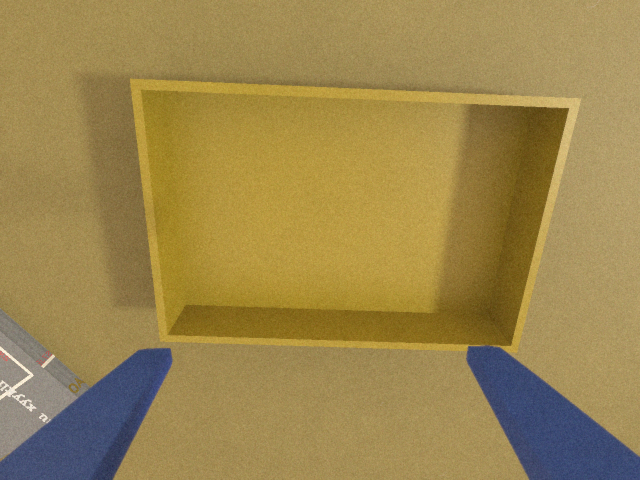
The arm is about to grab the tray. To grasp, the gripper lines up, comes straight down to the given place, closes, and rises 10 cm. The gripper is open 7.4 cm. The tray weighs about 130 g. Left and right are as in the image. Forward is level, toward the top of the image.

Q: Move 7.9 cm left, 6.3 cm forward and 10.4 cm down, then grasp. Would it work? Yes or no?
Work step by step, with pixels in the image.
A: Open fingertips: (53, 87) and (222, 86)
Their height above the table: 2.0 cm
Way in: a finger hits the tray at (215, 91).
Answer: No

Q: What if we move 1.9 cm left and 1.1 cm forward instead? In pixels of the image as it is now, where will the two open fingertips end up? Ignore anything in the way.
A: (87, 316) and (395, 314)
